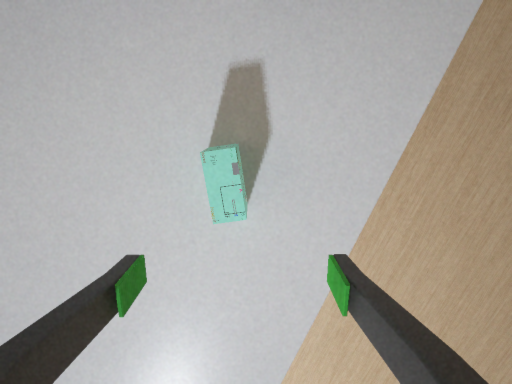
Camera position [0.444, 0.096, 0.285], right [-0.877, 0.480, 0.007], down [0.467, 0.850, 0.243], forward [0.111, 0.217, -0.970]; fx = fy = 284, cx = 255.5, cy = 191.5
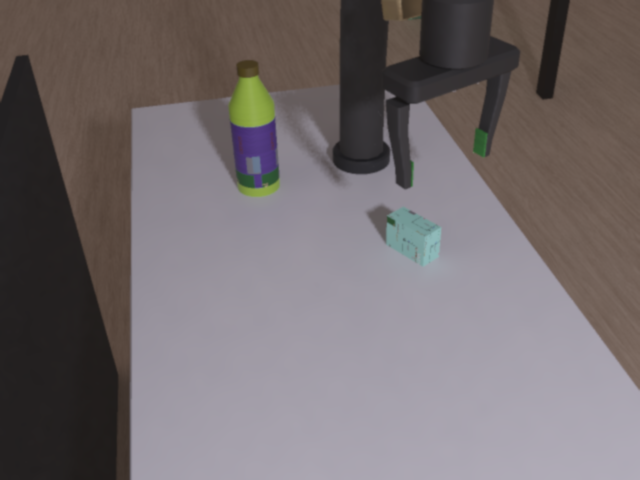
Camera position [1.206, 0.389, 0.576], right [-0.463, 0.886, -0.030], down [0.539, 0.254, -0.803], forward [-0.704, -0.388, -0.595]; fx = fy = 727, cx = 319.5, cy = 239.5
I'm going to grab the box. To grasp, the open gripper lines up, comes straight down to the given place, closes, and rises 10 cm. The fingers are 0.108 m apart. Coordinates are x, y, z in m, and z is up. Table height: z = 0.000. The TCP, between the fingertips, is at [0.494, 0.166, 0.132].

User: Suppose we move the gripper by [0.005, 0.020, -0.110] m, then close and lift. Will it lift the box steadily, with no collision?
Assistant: No
